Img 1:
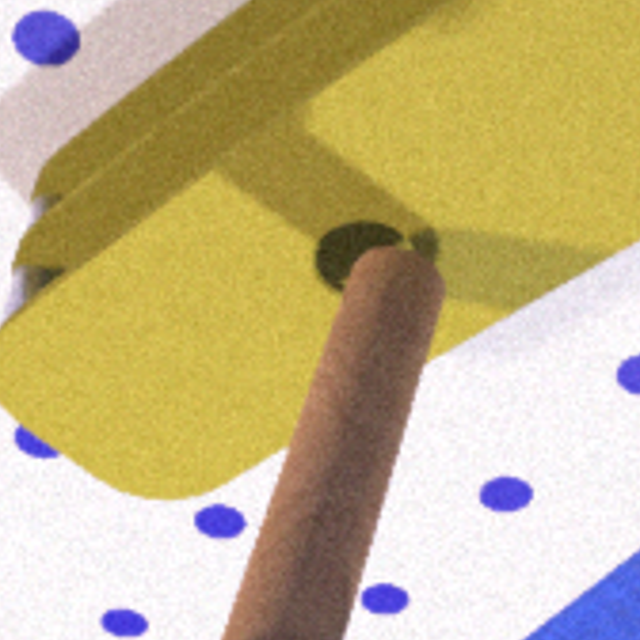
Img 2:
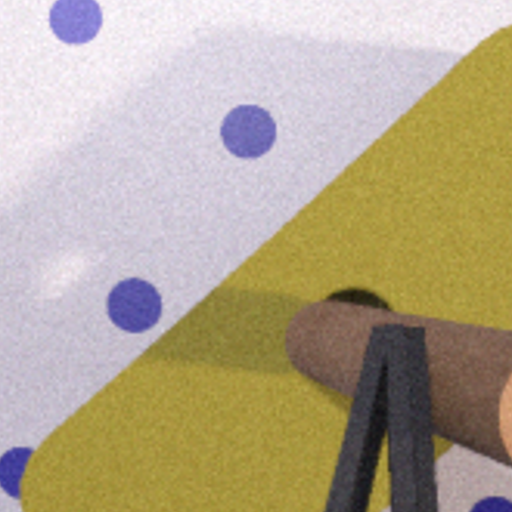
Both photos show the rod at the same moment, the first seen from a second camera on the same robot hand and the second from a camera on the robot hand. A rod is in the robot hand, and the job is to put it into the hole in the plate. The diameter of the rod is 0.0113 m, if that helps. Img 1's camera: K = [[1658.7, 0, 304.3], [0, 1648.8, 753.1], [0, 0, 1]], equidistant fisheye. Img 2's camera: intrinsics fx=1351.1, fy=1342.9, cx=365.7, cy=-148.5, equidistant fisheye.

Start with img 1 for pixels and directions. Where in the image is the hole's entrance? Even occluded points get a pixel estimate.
(365, 262)

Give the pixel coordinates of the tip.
(398, 284)

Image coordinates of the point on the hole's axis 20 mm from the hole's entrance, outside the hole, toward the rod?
(360, 373)

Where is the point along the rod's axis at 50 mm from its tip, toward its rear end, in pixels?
(294, 603)

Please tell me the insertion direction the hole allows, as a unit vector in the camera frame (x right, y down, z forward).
[0.05, -0.82, 0.56]

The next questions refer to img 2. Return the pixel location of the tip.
(326, 340)

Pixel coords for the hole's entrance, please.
(353, 330)

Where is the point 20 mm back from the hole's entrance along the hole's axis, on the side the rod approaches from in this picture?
(361, 342)

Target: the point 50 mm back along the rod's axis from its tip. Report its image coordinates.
(435, 374)

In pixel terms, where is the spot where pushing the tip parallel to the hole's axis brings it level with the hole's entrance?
(325, 337)

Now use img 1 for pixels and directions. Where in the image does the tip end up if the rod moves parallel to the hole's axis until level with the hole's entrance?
(398, 258)

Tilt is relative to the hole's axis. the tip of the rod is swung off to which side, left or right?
right

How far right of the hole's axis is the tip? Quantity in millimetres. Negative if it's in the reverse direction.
3.9

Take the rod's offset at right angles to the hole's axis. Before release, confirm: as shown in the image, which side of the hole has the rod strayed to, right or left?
Right
